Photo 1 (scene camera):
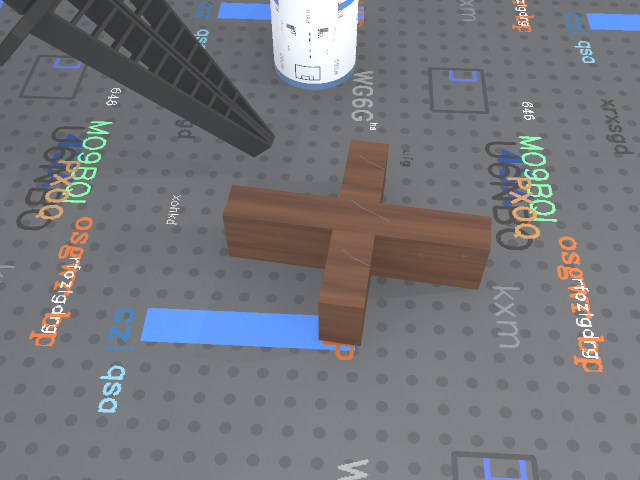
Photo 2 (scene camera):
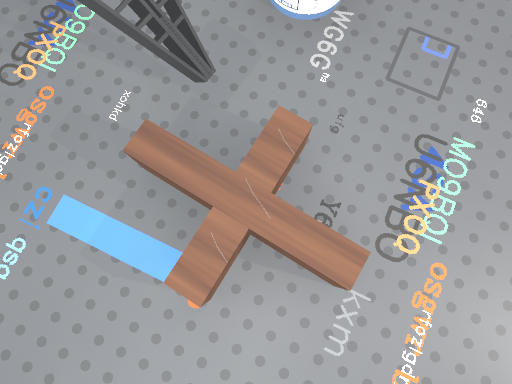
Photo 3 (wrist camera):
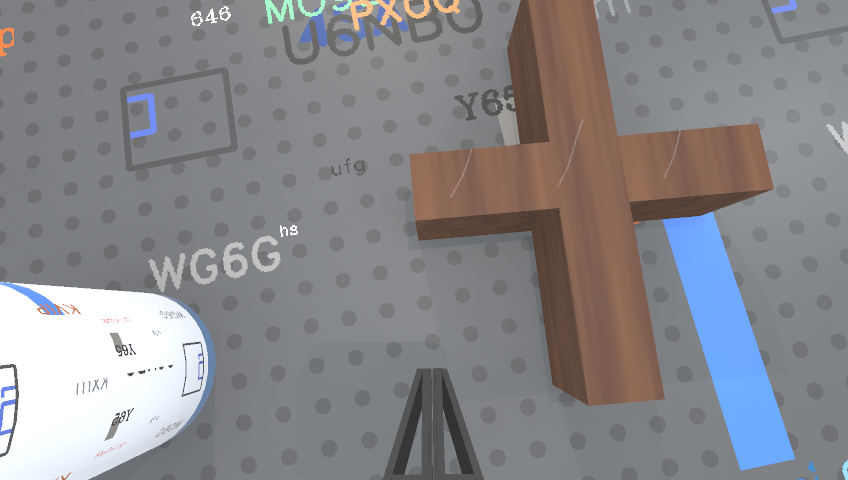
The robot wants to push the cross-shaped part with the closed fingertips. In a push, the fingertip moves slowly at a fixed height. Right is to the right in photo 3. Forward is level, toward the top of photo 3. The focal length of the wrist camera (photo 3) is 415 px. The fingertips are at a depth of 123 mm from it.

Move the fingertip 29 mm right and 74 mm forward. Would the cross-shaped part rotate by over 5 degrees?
Yes
